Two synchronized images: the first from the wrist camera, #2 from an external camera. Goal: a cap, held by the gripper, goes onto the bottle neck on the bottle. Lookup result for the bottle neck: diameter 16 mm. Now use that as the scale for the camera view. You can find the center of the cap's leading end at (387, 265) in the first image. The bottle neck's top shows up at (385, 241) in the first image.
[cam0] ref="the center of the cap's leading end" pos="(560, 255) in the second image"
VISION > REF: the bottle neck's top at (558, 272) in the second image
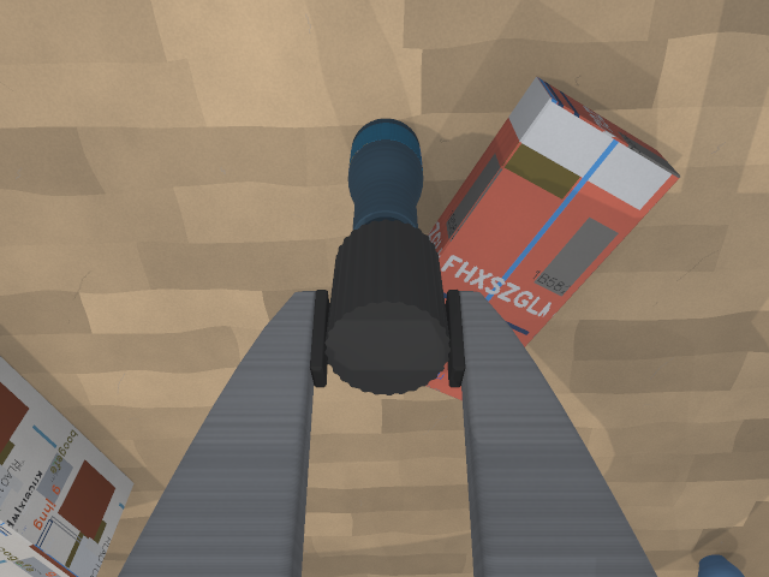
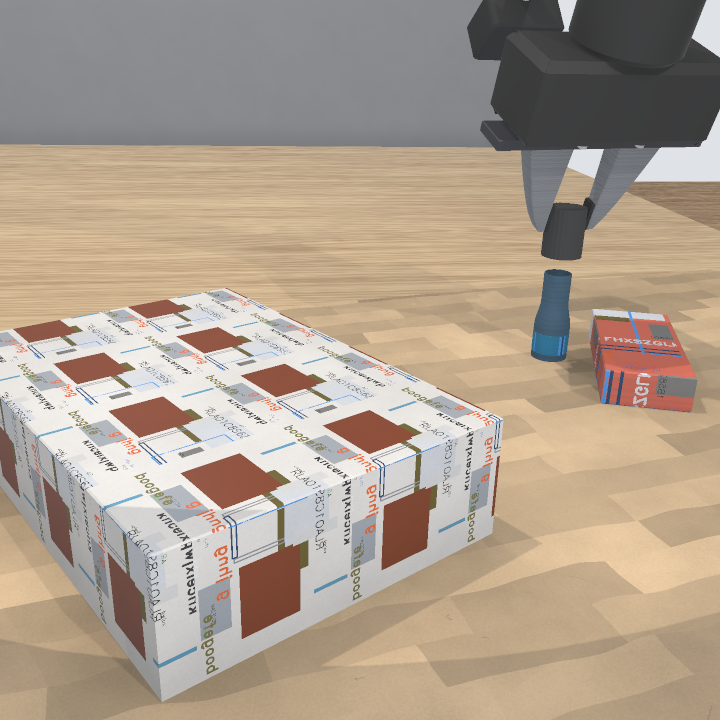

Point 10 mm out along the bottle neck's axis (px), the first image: (385, 264)
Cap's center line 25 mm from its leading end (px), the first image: (387, 338)
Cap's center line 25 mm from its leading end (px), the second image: (566, 212)
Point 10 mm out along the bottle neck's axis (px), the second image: (560, 256)
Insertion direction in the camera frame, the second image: [-0.02, 0.93, 0.38]
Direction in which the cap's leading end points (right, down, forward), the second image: [-0.03, 0.93, 0.38]
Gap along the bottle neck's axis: 10 mm
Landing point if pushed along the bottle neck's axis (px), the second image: (558, 272)
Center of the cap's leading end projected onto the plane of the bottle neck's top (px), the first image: (387, 240)
